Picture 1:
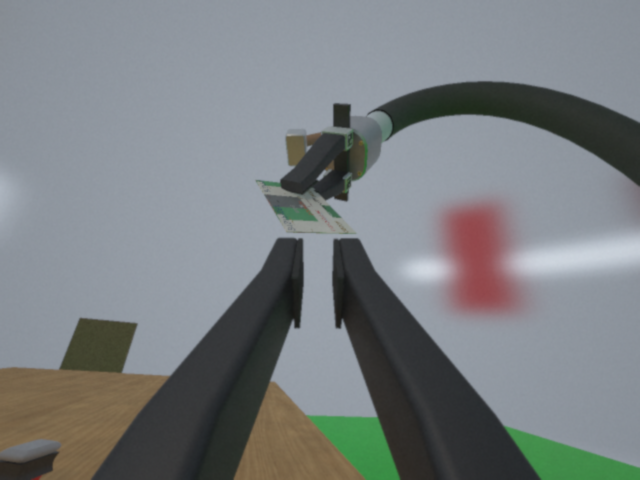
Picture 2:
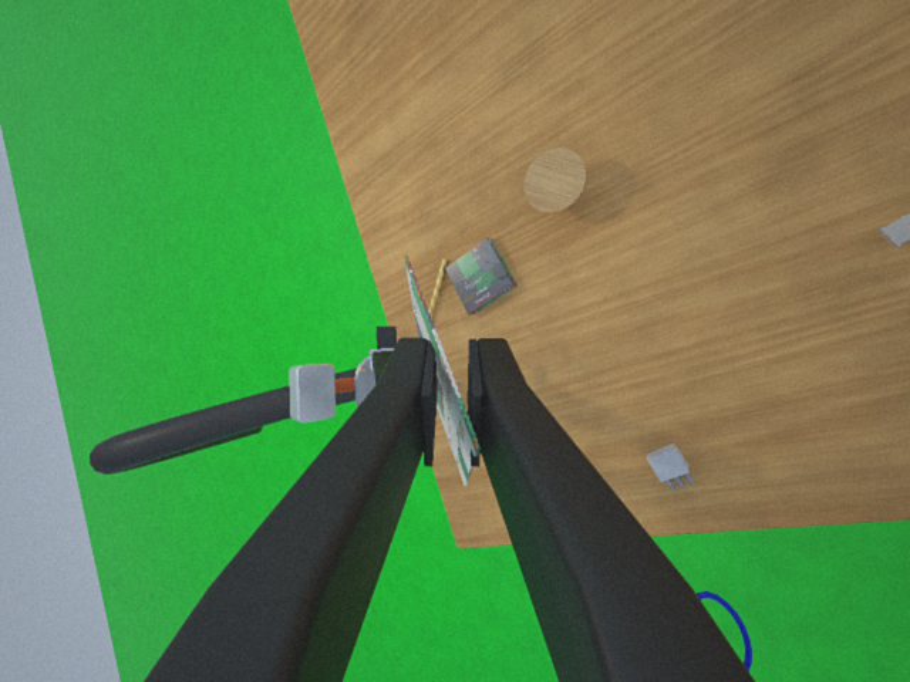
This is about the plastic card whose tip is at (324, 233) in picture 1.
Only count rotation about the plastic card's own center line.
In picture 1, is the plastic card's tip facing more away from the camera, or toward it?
Toward

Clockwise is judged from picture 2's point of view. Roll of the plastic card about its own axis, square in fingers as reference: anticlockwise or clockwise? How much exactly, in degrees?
Anticlockwise, 20°

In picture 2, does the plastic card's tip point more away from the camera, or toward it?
Away
